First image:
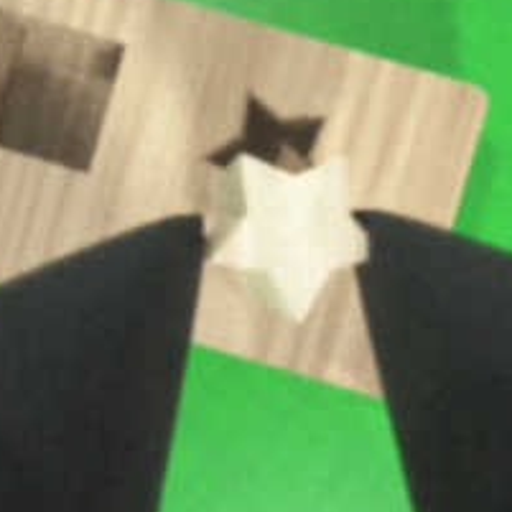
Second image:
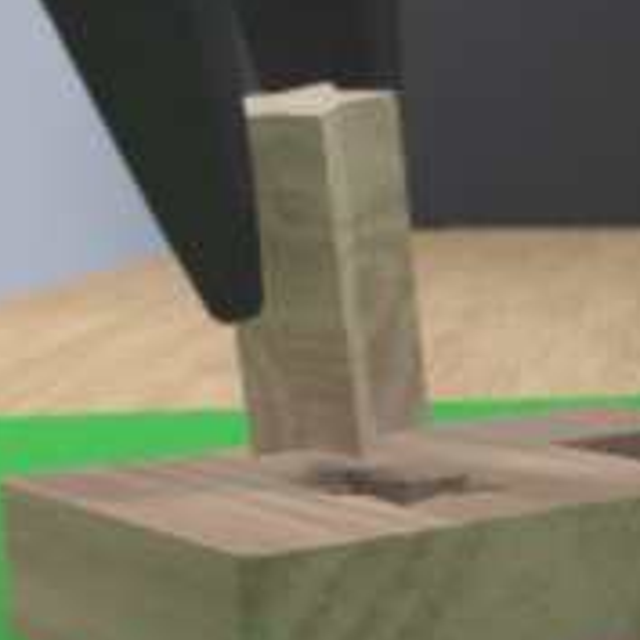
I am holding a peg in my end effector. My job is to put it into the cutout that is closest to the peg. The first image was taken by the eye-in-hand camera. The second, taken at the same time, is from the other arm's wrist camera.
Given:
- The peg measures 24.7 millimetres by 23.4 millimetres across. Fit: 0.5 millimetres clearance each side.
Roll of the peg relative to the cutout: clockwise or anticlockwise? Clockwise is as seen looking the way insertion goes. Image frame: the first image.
anticlockwise

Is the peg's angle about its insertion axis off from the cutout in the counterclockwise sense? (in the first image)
Yes.

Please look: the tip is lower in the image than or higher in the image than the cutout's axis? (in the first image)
lower

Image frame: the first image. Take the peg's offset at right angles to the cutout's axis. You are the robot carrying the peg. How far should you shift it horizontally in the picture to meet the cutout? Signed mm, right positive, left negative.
+4.2 mm

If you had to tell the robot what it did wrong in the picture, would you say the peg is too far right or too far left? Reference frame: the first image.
I'd say it's too far left.

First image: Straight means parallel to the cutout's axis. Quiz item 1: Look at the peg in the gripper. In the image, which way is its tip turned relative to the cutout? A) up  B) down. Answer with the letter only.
B

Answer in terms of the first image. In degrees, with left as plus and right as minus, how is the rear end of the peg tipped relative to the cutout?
-11°
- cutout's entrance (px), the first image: [272, 157]
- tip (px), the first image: [251, 233]
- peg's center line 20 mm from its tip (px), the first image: [268, 231]
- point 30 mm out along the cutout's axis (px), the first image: [271, 142]
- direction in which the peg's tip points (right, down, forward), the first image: [-0.17, 0.03, 0.98]
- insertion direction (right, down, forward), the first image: [0.02, -0.01, 1.00]
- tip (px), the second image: [333, 431]
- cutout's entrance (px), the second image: [405, 485]
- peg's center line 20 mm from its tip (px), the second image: [315, 285]
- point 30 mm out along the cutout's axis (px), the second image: [400, 248]
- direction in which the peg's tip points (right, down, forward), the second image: [0.09, 0.90, 0.43]
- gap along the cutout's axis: 5.2 mm
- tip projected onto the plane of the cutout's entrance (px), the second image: [335, 469]
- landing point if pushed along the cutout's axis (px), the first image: [251, 232]

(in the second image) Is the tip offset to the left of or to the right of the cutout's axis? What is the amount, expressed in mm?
9.3 mm left

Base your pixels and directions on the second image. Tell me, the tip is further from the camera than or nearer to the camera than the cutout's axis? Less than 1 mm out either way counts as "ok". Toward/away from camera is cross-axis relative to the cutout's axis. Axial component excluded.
further

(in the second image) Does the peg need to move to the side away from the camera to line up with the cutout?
No
